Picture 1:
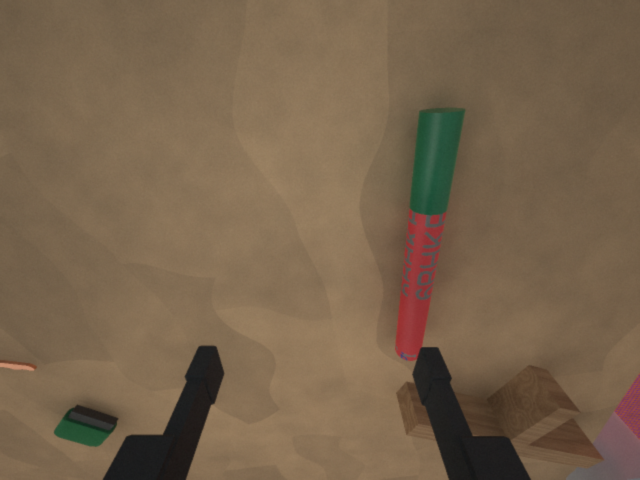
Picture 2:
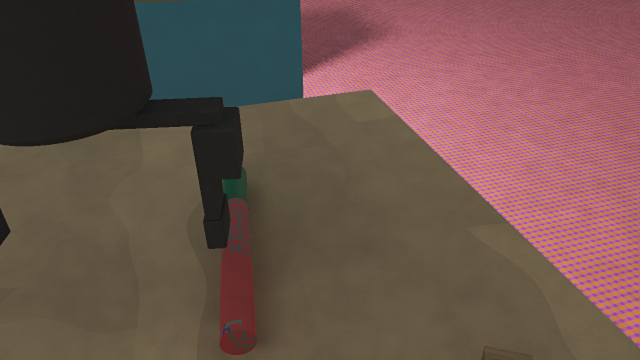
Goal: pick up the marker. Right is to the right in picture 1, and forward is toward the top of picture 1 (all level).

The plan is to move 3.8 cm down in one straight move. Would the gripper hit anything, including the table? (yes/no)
yes

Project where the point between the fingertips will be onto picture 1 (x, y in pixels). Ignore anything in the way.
[318, 302]
